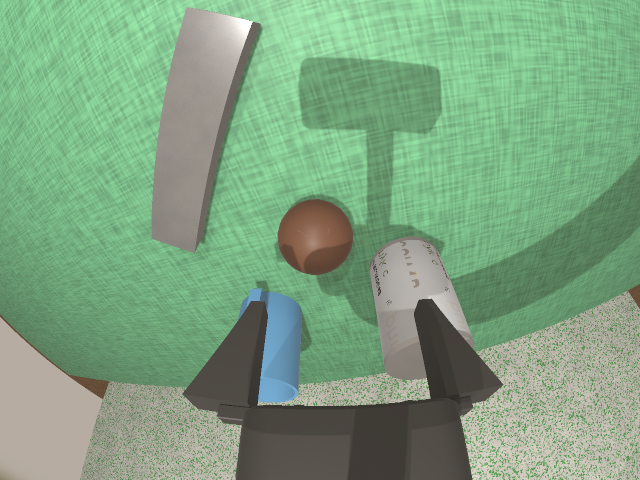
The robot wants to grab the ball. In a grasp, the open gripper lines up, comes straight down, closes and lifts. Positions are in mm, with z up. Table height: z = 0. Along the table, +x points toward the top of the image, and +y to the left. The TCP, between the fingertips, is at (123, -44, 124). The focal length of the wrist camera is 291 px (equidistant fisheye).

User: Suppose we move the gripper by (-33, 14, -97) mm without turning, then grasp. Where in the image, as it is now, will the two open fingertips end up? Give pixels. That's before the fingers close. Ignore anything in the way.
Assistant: (270, 237) and (362, 237)

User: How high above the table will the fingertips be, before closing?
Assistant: 27 mm

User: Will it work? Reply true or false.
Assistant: true
